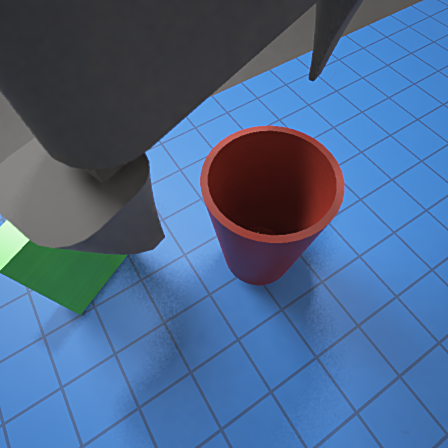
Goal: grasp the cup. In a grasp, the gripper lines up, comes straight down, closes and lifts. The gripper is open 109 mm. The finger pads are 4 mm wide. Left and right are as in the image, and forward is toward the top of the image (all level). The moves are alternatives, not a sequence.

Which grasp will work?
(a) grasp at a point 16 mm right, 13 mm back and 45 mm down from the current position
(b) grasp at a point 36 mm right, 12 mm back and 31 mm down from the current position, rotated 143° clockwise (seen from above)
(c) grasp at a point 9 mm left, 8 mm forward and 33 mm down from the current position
(a)

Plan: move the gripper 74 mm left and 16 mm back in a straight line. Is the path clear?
Yes

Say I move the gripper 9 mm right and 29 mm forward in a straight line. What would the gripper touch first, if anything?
Nothing
